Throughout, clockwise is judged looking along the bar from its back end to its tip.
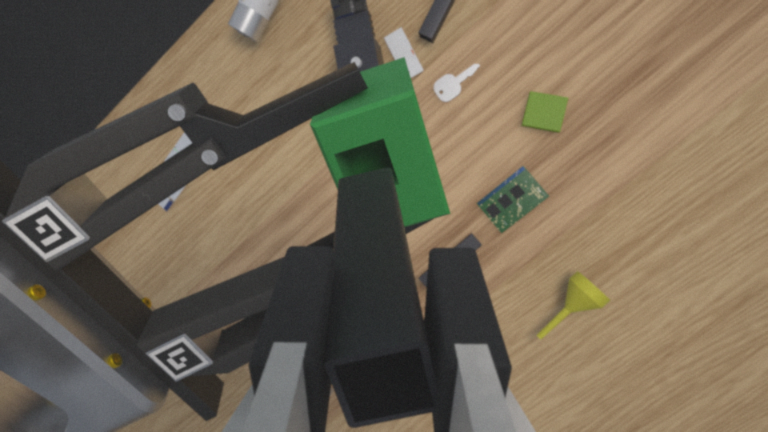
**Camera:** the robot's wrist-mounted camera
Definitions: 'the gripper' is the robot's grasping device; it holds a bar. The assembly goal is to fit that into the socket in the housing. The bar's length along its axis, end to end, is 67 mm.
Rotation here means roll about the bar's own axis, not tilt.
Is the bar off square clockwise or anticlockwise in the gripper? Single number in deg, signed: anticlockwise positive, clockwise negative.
13.1
